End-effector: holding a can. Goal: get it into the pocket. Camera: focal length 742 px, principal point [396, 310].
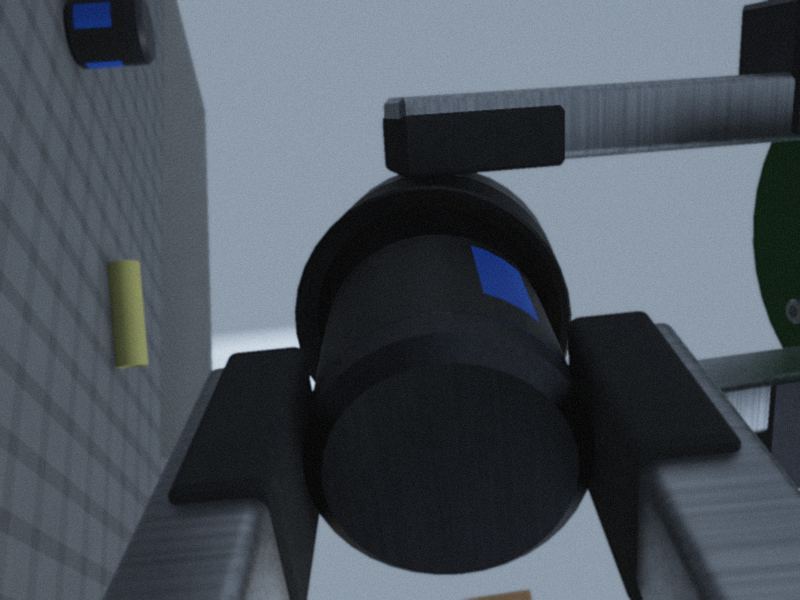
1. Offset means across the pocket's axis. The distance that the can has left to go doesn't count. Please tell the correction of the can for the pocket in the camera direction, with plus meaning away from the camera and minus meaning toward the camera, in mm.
+0.7 mm
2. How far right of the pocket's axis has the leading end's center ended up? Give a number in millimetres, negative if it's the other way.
0.7
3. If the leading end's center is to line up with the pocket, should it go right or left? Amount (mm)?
0.7 mm left
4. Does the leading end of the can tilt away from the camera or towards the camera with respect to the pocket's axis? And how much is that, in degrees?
6.2 deg towards
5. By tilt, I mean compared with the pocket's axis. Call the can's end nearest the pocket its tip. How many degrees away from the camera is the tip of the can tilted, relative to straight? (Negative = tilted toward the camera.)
-6.2°
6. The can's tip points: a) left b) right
a
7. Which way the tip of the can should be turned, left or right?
It should be turned to the right.
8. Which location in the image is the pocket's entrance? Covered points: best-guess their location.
[430, 325]
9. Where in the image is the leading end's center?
[434, 331]
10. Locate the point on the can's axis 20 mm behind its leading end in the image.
[443, 413]
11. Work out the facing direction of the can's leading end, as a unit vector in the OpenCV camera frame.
[0.00, -0.41, 0.91]
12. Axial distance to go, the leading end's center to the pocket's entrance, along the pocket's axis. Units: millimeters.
4.0 mm
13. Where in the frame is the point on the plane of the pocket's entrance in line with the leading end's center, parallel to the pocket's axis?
[436, 321]
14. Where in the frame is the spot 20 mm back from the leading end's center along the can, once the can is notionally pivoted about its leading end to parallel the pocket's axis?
[423, 391]
